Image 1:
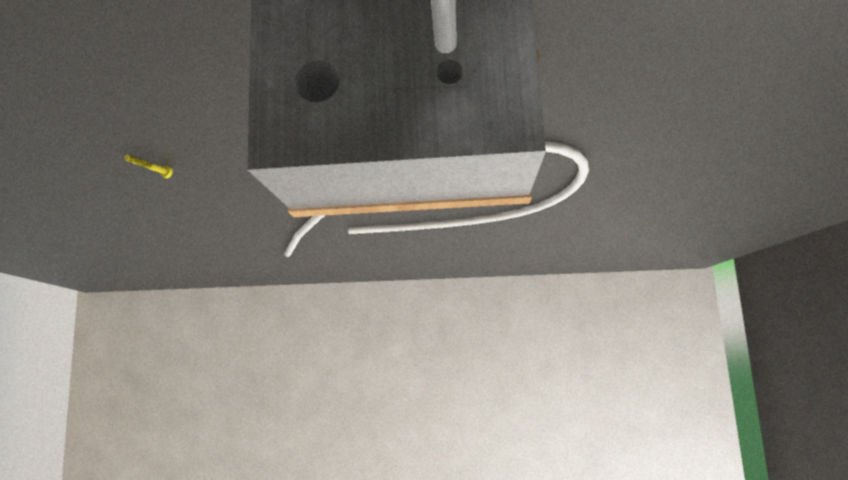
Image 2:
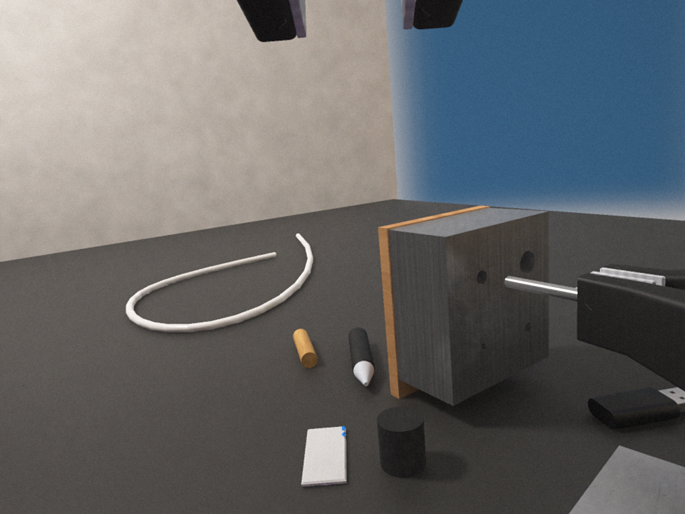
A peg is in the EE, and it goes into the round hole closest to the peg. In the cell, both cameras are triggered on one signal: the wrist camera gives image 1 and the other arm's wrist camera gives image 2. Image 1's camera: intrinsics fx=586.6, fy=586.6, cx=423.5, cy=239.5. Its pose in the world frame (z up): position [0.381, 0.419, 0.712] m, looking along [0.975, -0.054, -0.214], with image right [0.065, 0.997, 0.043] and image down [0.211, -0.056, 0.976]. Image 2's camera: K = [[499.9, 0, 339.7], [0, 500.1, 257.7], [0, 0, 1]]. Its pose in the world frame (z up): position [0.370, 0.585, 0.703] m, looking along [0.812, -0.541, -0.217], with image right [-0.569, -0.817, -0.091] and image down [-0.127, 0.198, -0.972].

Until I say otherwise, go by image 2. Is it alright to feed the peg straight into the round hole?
Yes. It's lined up and straight, so push it straight in.
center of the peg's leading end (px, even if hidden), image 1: x=445, y=44
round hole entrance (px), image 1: x=449, y=71
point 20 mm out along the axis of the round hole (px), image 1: x=447, y=24
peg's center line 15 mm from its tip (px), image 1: x=443, y=3
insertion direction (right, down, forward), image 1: [0.06, 0.21, 0.98]
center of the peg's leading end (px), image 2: x=507, y=281
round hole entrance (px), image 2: x=481, y=277
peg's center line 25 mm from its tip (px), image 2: x=564, y=292
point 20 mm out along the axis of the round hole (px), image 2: x=521, y=285
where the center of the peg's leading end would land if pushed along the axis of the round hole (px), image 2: x=482, y=276
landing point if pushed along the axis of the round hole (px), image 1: x=447, y=73
